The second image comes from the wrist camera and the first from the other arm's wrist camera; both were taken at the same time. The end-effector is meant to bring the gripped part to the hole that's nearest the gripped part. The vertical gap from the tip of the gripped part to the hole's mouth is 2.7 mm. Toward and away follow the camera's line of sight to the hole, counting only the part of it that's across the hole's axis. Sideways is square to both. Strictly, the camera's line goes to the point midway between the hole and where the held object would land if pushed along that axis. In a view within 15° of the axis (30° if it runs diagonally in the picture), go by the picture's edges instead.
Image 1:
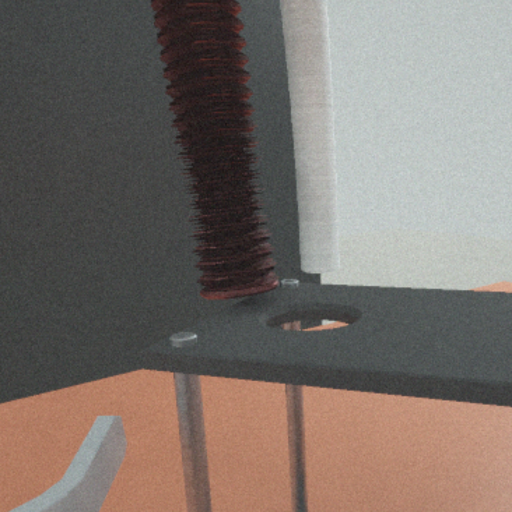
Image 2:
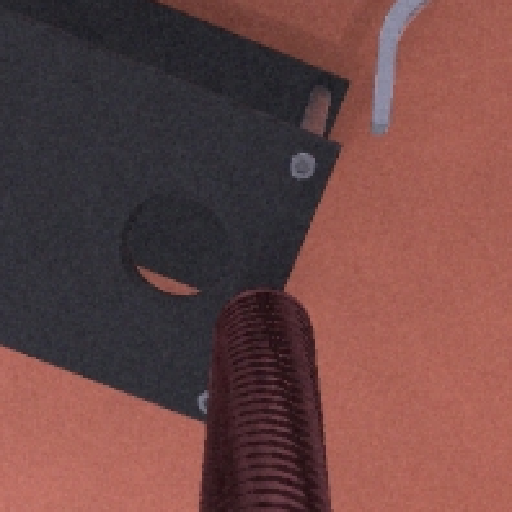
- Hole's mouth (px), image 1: (310, 315)
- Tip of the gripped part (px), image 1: (240, 291)
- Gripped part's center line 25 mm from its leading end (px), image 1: (224, 187)
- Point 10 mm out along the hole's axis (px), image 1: (309, 271)
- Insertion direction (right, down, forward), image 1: [0.03, 0.97, 0.25]
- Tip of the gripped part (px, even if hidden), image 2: (263, 332)
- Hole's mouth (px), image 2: (177, 250)
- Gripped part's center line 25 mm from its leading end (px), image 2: (264, 384)
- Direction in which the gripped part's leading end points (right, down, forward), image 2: [0.00, -0.48, 0.88]
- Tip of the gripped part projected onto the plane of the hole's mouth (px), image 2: (264, 327)
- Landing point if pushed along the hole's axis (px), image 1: (241, 301)
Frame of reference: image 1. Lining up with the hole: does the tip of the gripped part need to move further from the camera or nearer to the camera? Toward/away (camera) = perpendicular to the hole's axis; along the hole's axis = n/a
Nearer
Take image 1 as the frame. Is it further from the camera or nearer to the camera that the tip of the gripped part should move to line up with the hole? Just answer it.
Nearer
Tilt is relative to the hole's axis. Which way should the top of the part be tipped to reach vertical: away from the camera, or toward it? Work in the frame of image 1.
toward
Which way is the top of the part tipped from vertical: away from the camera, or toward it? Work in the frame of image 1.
away
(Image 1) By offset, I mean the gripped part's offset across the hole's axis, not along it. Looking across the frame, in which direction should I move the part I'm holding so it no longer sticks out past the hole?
To the right.
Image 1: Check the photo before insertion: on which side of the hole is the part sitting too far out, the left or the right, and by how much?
The left, 15.9 mm
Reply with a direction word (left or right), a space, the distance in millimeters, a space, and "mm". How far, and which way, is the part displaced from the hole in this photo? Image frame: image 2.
right 21.4 mm
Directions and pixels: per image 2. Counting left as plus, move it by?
21.4 mm
